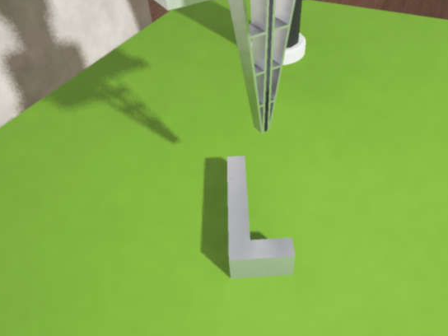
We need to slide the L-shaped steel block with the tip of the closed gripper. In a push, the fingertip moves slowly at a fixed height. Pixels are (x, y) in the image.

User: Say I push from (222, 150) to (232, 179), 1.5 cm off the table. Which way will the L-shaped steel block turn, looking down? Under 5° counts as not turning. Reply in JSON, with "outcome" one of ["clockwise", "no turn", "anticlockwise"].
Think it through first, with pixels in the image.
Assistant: In the image, it goes mostly down.
The center of mass is at (245, 220).
The push's line passes through the center of mass.
Pushing down, through the center of mass, slides it with almost no turn.
Answer: {"outcome": "no turn"}
